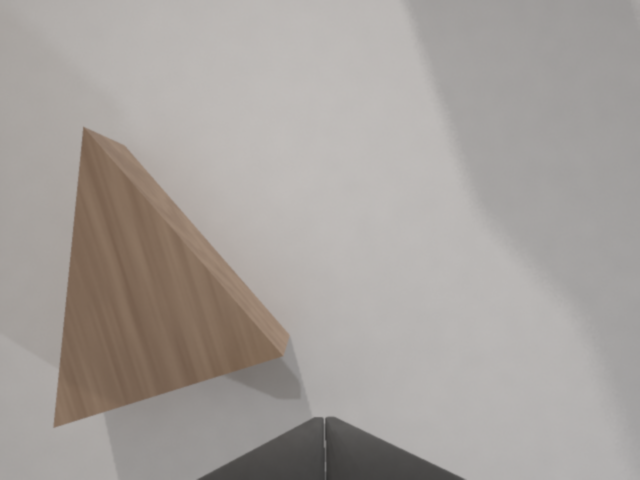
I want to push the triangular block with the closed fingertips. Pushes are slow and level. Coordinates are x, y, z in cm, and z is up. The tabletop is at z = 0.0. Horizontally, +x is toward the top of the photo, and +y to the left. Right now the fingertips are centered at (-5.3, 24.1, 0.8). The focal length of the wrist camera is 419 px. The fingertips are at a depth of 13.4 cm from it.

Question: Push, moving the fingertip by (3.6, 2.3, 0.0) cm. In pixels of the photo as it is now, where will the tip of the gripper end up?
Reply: (252, 313)

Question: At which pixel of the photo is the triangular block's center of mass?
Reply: (157, 297)

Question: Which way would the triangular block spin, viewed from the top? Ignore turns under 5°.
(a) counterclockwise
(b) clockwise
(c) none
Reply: a
